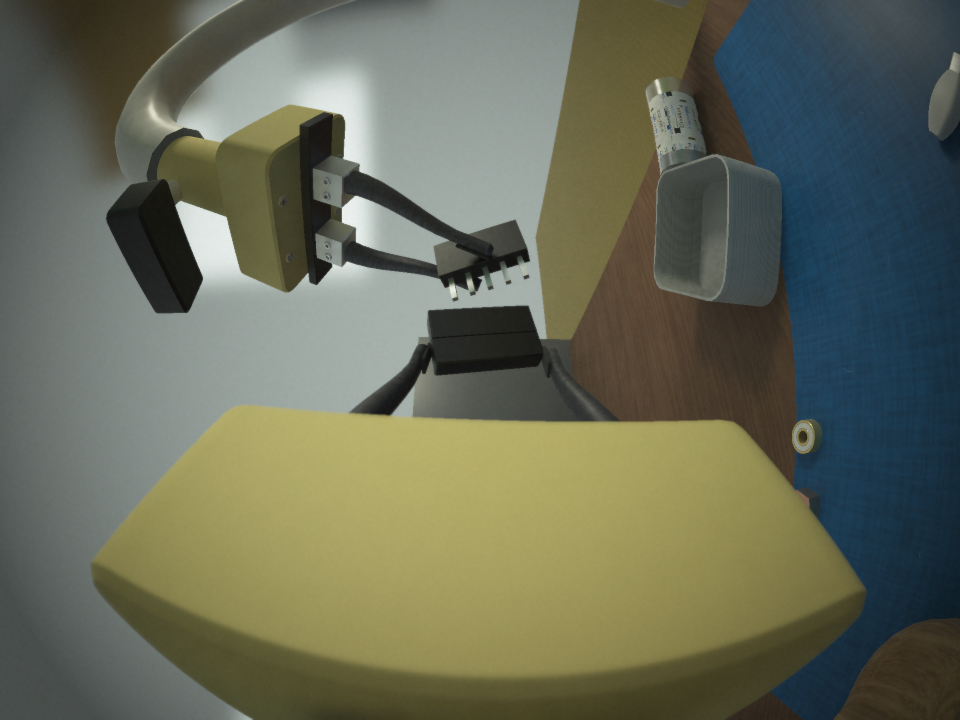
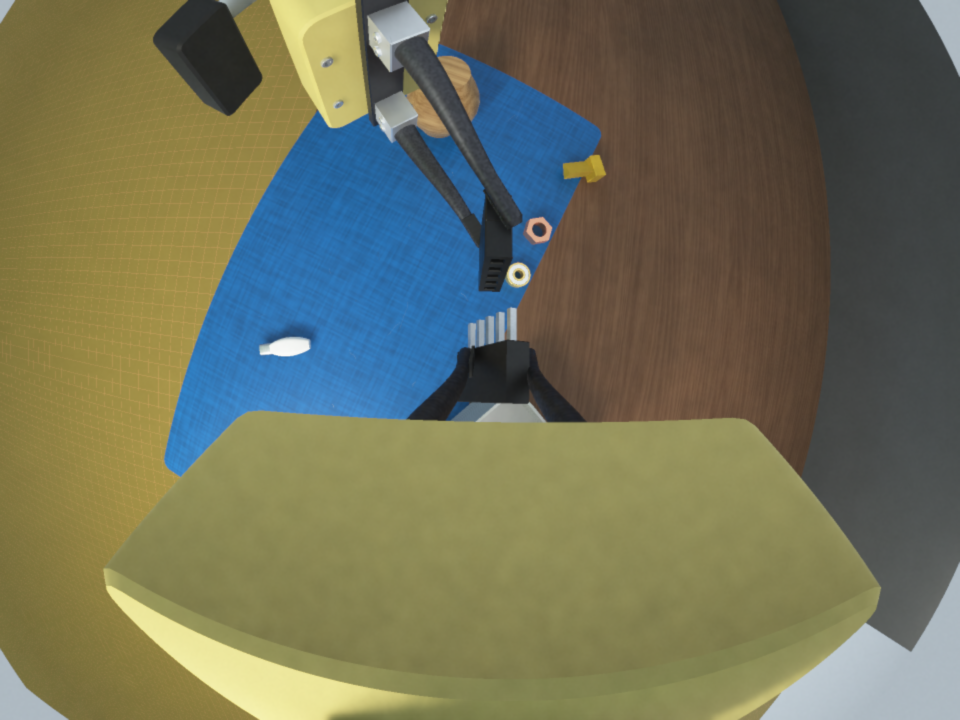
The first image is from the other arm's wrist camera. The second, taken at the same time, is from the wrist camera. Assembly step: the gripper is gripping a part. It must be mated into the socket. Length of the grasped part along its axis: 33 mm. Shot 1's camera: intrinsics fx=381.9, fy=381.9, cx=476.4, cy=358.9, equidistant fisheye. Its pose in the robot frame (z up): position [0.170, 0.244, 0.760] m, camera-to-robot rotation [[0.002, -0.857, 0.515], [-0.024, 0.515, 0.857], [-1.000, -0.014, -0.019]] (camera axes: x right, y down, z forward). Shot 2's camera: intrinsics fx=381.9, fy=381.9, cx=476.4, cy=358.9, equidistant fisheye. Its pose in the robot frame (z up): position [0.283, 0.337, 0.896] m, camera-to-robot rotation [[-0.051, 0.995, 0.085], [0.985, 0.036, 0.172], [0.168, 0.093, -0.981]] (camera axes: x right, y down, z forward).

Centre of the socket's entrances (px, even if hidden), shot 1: [478, 314]
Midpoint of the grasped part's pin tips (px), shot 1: [490, 288]
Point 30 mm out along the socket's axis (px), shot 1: [465, 262]
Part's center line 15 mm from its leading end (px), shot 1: [483, 263]
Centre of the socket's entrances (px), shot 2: [493, 276]
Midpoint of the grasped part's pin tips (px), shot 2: [489, 316]
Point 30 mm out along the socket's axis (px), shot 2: [492, 356]
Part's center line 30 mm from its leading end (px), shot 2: [488, 395]
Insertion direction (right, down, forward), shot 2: [0.02, -0.99, 0.10]
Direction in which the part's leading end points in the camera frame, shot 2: [0.02, -0.99, 0.10]
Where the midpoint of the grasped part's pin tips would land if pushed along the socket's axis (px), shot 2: [490, 282]
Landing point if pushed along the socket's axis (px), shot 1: [497, 312]
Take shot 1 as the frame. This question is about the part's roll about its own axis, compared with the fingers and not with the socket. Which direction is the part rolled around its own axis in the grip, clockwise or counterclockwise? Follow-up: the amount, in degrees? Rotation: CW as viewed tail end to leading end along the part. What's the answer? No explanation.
Clockwise, 29°
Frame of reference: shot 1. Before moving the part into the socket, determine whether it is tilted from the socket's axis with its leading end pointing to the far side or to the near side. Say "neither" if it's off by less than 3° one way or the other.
neither
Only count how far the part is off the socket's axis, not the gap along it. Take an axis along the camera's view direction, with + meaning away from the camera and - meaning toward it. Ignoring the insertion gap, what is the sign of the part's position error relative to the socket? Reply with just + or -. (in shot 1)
+
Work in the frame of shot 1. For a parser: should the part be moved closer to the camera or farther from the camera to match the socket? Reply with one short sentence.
It should be moved closer to the camera.
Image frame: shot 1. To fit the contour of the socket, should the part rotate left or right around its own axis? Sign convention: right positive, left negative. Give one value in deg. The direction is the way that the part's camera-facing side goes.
24
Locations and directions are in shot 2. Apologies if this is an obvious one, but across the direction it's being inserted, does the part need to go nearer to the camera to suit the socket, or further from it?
nearer
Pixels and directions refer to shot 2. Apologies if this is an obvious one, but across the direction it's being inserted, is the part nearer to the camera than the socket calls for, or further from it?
further
